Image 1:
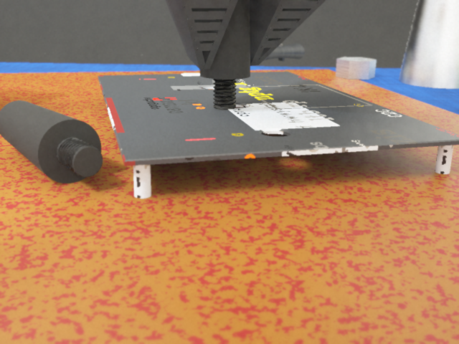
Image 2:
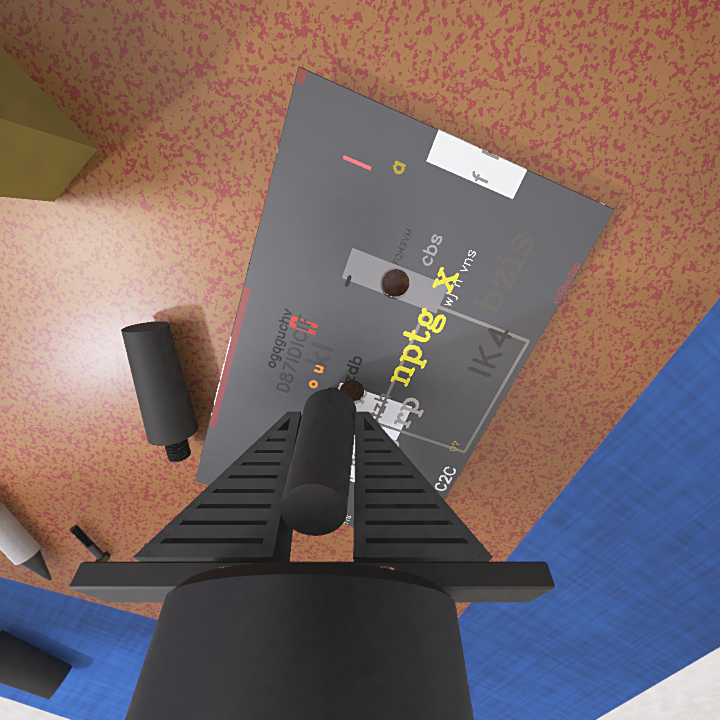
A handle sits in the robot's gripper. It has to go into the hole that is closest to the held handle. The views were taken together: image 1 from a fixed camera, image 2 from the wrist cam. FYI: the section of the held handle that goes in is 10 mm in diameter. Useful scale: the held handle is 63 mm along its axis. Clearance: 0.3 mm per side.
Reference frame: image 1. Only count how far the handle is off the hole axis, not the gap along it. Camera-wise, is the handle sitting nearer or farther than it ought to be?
nearer
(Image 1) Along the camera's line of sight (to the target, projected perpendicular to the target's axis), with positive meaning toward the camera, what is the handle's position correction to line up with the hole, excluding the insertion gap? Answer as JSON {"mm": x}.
{"mm": -6.7}
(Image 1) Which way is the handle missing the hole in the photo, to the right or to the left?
It's missing it to the left.
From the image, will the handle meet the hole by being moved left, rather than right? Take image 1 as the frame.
No
